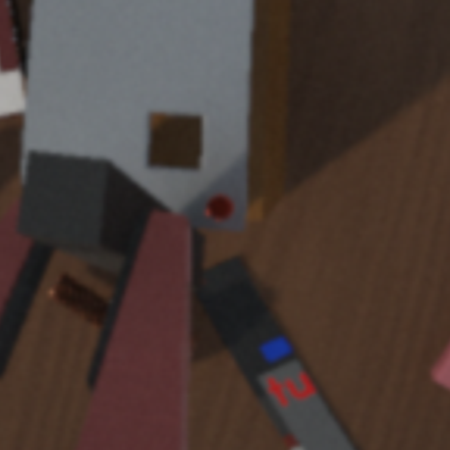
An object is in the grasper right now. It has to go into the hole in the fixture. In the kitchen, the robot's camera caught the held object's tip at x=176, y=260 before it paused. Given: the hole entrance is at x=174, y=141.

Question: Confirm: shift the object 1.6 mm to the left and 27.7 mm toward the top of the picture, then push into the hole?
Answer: Not yet. Swing the object's rear end 16.1 degrees toward the bottom of the picture, pivoting on its leading end. Then make that move, and push it straight in.
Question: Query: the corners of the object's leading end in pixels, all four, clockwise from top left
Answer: x=151, y=231, x=205, y=236, x=201, y=290, x=146, y=284
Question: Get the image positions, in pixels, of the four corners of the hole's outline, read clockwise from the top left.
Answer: x=148, y=111, x=203, y=115, x=201, y=171, x=146, y=166
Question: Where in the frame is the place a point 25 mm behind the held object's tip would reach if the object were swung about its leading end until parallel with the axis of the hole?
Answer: x=150, y=279
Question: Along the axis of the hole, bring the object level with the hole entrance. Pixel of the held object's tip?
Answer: x=180, y=257
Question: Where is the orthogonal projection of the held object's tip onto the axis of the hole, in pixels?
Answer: x=170, y=142
